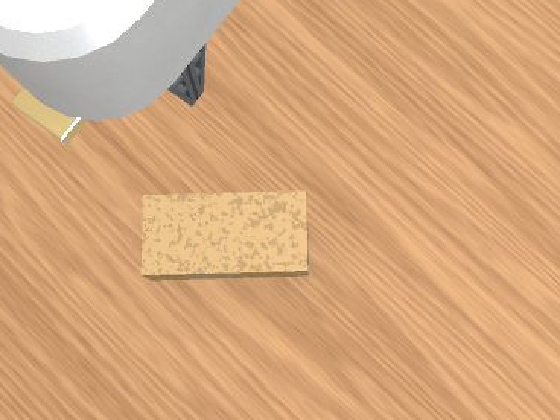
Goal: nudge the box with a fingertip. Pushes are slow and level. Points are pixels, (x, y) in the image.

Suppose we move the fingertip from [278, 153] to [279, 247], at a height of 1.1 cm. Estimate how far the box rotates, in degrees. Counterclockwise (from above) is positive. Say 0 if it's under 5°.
-34
